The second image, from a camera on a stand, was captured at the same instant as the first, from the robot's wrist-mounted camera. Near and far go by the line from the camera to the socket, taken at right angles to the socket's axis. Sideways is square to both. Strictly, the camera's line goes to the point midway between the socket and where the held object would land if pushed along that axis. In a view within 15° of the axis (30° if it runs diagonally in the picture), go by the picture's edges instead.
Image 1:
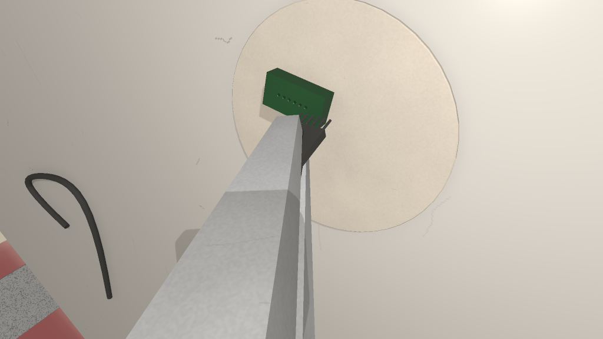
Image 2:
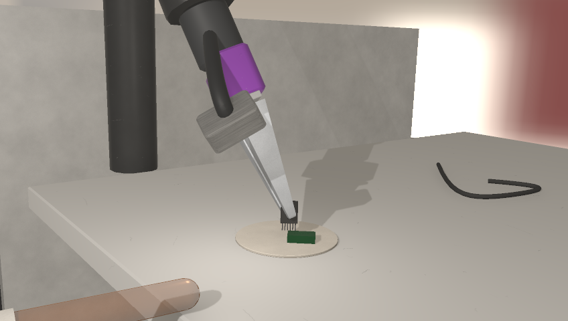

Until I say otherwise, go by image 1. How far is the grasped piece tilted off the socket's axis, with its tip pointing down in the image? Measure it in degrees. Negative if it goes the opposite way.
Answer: -11.8
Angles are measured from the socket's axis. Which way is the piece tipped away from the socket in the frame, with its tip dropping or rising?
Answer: rising
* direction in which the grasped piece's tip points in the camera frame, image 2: [-0.03, 0.99, -0.10]
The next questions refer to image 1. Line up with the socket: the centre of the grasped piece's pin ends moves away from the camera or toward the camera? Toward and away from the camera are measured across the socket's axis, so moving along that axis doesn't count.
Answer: away
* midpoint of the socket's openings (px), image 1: (291,101)
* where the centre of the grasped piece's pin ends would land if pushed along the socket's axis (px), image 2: (288,232)
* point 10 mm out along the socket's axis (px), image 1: (277,109)
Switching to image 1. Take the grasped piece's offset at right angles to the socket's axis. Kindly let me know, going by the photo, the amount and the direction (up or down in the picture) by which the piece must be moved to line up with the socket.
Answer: Up, 9.9 mm
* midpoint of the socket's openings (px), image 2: (301,233)
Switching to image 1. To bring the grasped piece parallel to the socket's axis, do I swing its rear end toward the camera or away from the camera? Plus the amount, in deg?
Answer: 13.6 degrees toward
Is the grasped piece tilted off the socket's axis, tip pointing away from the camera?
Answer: no
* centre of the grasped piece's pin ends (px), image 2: (288,230)
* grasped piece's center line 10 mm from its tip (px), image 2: (289,219)
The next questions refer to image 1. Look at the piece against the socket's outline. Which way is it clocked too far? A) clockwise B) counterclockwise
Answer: B
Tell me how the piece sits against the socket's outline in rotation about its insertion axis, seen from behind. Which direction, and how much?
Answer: Counterclockwise, 14.3 degrees
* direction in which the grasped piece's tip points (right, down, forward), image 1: [0.53, -0.68, 0.51]
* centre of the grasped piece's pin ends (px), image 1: (315,116)
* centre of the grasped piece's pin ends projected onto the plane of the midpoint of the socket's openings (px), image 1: (318,114)
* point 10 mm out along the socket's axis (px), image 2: (301,223)
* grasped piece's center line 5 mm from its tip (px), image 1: (308,124)
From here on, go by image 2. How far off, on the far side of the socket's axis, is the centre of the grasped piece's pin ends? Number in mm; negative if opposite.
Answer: 0.8
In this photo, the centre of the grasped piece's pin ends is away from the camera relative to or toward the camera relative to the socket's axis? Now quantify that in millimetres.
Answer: 0.8 mm away
